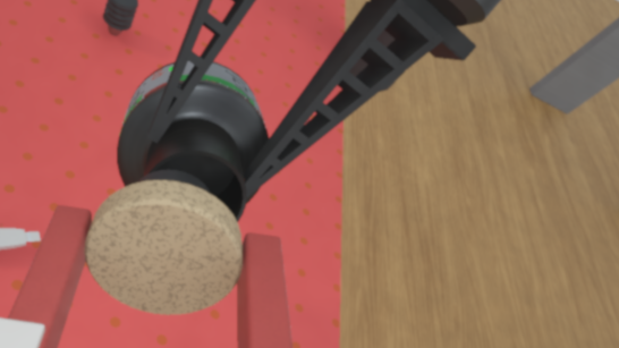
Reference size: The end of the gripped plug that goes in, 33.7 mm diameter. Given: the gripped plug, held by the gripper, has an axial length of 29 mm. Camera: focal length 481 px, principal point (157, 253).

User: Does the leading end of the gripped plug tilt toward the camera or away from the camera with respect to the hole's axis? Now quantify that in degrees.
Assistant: 7° toward
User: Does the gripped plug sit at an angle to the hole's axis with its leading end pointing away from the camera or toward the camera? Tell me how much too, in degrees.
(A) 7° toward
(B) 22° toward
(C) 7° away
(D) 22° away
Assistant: A
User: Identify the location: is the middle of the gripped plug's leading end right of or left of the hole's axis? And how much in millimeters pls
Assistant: 7.6 mm left
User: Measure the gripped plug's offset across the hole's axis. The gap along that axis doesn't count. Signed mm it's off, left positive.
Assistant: 7.6 mm
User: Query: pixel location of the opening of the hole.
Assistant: (193, 200)
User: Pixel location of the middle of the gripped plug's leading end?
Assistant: (171, 205)
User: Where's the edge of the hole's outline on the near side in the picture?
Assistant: (195, 154)
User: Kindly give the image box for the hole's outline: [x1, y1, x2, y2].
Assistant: [144, 154, 242, 240]
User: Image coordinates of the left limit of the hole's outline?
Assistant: (144, 199)
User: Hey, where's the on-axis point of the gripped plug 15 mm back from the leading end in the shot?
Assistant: (166, 234)
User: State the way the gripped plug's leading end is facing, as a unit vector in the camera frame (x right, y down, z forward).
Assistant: [0.11, -0.68, 0.73]
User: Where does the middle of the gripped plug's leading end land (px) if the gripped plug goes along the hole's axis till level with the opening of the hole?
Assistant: (171, 199)
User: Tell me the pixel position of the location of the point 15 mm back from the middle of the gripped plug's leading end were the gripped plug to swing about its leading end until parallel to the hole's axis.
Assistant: (169, 229)
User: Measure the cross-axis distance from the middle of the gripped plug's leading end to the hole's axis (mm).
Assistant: 7.6
